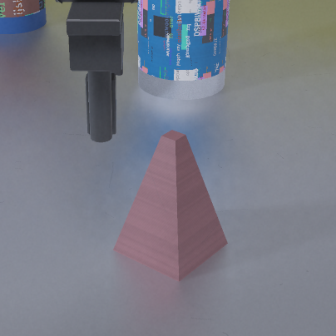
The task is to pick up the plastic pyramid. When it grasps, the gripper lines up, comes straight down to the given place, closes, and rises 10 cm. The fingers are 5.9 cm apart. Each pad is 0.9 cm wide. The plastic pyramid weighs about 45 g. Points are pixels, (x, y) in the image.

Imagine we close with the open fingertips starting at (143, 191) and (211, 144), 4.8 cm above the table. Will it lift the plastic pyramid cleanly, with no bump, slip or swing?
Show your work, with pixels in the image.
Way in: clear.
The fingers overlap it by 1.7 cm from their tips.
Width at the pads: 1.7 cm
Once gripped, the pads press on it about 15° from head-on.
Weight: about 45 g
Center of mass: (171, 214), 0.3 cm horizontally from the middle of where it's gripped
The pads can hold that.
Answer: Yes.
